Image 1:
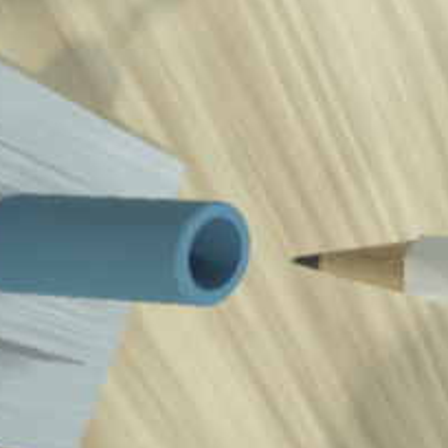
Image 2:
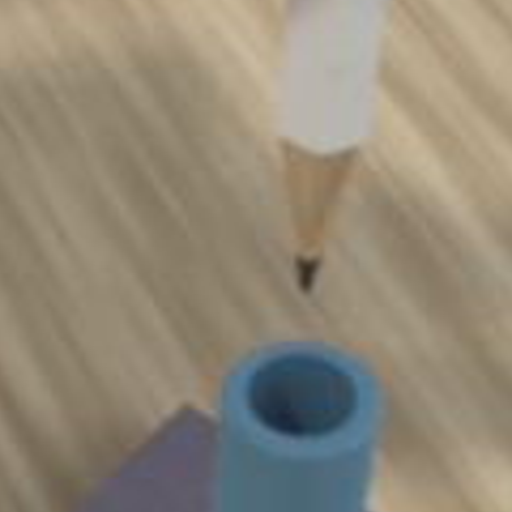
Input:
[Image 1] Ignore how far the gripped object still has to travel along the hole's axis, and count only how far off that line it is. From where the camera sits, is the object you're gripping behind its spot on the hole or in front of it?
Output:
In front

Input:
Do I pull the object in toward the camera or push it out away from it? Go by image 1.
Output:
Push it out away from the camera, 0.7 mm.
